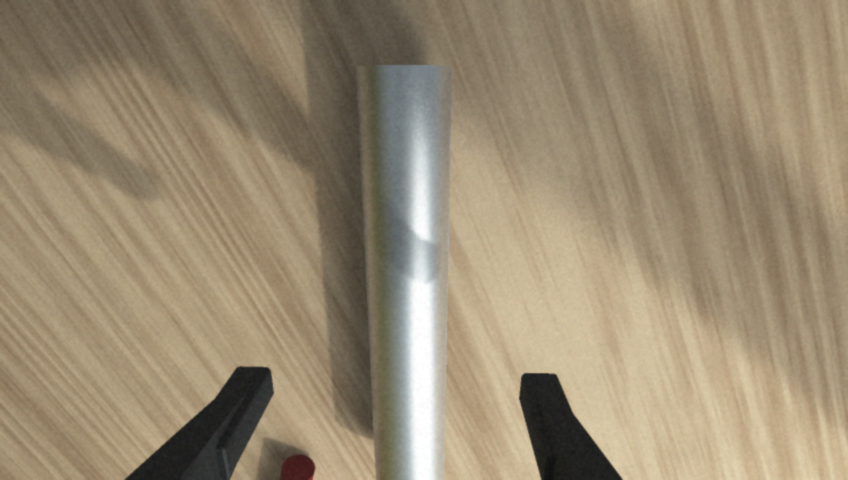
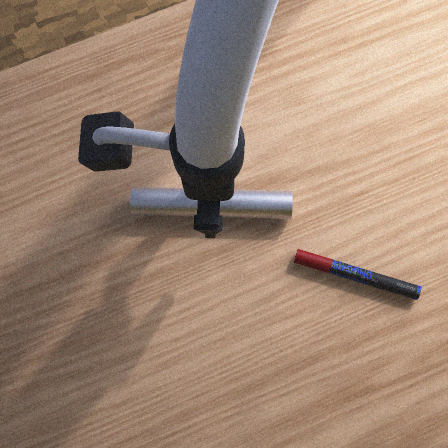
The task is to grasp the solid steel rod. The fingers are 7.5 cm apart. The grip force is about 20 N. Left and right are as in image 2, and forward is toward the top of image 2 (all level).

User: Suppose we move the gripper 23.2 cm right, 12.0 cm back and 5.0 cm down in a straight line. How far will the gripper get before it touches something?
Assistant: All the way
